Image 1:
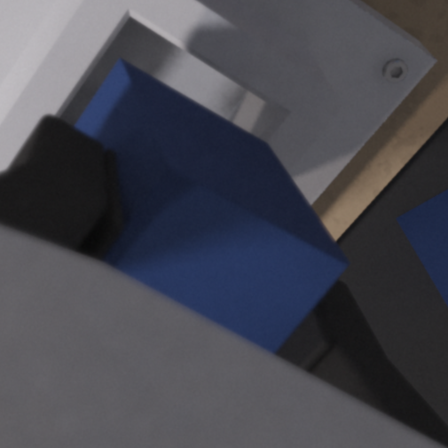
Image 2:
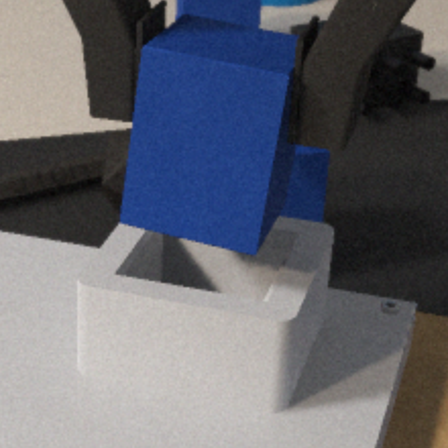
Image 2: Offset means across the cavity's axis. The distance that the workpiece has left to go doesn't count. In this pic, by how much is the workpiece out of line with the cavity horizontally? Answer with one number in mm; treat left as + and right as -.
+1.7 mm
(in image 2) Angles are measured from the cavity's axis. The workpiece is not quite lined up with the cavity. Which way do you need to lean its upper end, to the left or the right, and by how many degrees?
To the left, 6°
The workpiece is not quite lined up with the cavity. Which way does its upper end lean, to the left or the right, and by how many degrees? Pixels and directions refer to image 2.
To the right, 6°
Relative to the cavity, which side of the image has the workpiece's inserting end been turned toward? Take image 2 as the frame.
Left
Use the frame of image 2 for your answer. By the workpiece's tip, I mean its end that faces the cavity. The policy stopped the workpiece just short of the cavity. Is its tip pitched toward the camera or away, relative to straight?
Its tip is pitched toward the camera.
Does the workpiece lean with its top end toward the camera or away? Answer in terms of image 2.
away
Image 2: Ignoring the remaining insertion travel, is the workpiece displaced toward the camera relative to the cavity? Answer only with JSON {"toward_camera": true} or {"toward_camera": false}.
{"toward_camera": true}
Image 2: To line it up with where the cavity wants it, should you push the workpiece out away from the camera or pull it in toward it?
Push out
